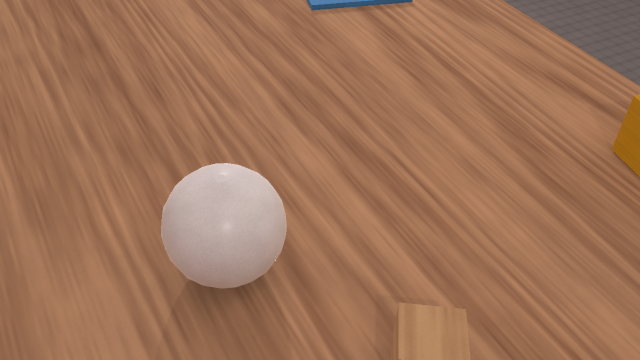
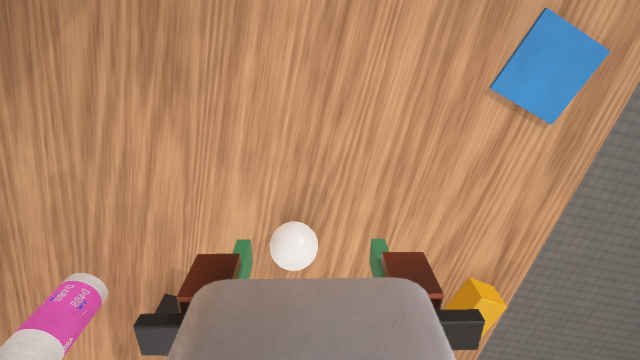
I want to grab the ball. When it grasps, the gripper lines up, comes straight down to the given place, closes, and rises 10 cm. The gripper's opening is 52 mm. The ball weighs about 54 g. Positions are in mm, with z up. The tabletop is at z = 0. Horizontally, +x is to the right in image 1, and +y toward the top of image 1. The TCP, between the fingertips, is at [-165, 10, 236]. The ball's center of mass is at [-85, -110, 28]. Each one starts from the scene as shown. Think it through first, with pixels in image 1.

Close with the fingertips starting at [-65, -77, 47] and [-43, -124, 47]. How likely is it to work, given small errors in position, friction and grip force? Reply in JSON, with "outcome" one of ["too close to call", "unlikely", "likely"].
Open fingertips: [272, 146] and [320, 218]
Their height above the table: 47 mm
Way in: clear.
Between the pads: nothing. They close 7 mm to the side of it.
Answer: {"outcome": "unlikely"}

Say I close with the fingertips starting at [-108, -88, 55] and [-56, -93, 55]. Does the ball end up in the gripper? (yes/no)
Open fingertips: [175, 145] and [291, 156]
Their height above the table: 55 mm
Way in: clear.
Between the pads: nothing. They close 3 mm short of it.
Answer: no
